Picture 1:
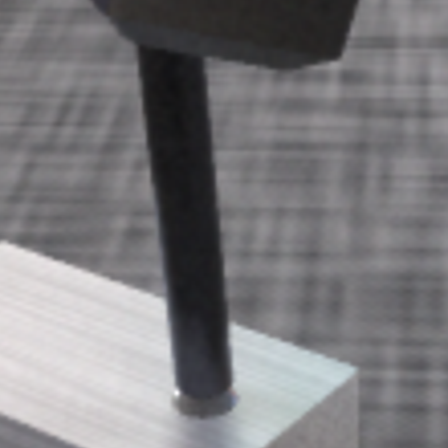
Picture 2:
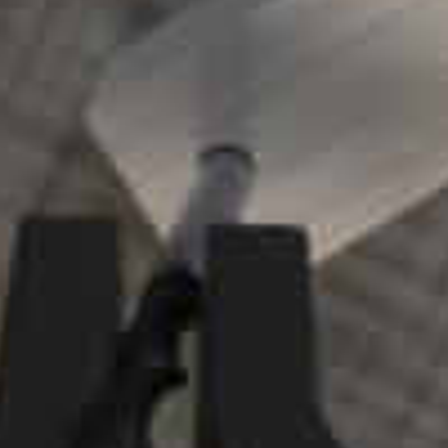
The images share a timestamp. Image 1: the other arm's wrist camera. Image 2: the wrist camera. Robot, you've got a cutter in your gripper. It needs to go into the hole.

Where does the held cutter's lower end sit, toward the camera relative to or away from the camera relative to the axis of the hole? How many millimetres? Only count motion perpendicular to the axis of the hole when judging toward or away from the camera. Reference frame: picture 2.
Away, 0.1 mm

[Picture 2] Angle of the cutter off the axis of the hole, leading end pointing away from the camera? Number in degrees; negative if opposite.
4

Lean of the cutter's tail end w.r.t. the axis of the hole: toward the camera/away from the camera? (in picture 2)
Toward

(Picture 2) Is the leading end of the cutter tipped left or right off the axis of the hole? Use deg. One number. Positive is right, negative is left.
4

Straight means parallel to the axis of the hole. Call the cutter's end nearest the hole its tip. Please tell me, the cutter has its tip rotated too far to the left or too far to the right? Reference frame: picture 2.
Too far to the right.

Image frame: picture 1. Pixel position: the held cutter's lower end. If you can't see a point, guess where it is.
(204, 384)

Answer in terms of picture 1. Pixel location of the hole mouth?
(204, 399)

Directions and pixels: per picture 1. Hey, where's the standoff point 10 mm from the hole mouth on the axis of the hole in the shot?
(200, 296)

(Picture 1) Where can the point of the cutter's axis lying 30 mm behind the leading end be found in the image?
(171, 64)

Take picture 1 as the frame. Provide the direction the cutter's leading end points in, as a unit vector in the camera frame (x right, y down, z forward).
[0.08, 0.79, 0.61]

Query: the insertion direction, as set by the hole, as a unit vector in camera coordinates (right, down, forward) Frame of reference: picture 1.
[0.03, 0.84, 0.53]

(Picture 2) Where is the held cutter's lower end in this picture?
(226, 179)

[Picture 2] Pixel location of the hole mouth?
(226, 172)

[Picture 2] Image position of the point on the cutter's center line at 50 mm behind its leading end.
(141, 390)

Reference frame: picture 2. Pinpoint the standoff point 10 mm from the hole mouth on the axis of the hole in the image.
(222, 210)

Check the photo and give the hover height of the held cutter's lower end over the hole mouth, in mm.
1.5 mm

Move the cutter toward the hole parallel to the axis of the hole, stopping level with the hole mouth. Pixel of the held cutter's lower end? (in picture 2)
(226, 173)

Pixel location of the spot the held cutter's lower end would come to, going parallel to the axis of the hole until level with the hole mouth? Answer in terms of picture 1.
(205, 398)

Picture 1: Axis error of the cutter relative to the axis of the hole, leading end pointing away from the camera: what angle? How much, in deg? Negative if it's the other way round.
5

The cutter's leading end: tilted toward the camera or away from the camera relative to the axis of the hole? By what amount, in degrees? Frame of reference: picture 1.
Away, 5°
